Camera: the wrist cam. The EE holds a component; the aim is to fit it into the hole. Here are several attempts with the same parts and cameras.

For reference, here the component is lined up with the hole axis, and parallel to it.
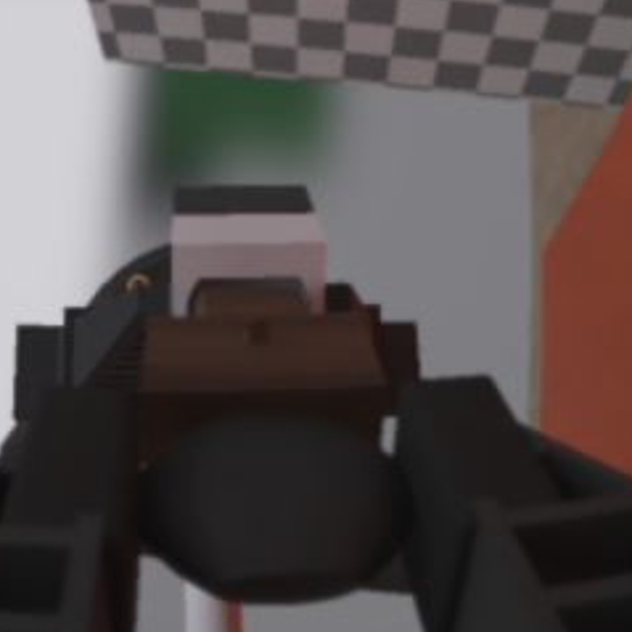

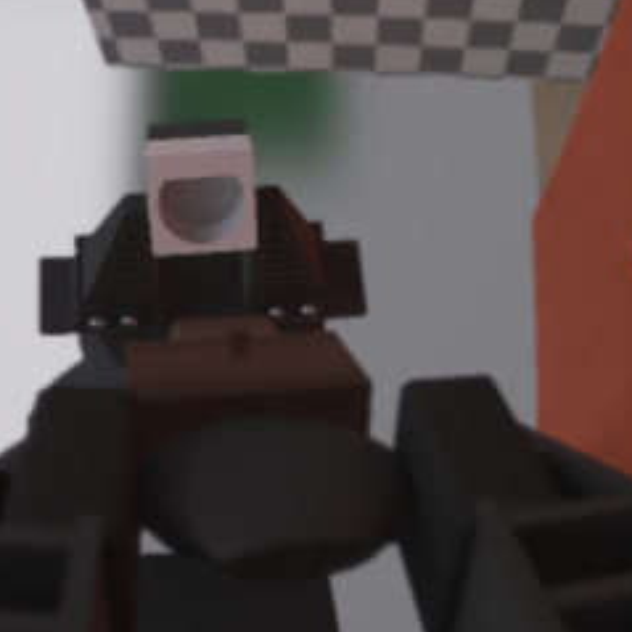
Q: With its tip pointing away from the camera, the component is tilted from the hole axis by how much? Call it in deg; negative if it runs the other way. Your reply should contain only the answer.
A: 8
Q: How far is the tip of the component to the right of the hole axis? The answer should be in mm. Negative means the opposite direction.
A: 1.4
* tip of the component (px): (221, 345)
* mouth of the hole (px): (201, 203)
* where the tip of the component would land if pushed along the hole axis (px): (209, 209)
